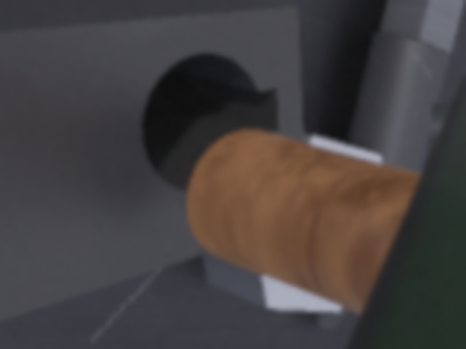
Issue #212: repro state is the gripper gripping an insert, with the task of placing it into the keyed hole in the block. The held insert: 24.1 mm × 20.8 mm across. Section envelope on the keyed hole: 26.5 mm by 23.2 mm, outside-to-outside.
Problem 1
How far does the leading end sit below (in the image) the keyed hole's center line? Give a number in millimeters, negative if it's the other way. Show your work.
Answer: Leading end at (246, 196), keyed hole at (206, 124)
Gap along the axis ≈ 14.2 mm
Pushed straight in, it lands at (189, 176)
Its miss has a component of 55.2 px down in the image
Scale that way ≈ 6.11 px/mm
Offset = 55.2 / 6.11 = 9.0 mm
=> 9.0
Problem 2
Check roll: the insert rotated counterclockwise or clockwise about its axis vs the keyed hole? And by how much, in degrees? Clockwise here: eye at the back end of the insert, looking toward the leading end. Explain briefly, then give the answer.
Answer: Across its leading end, its midline runs from (238, 132) to (254, 256)
Matched to the keyed hole, that would run from (241, 131) to (251, 257)
So it's rolled about 3° counterclockwise
=> Counterclockwise, 3 degrees
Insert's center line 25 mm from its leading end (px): (359, 233)
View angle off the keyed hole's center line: 38 degrees
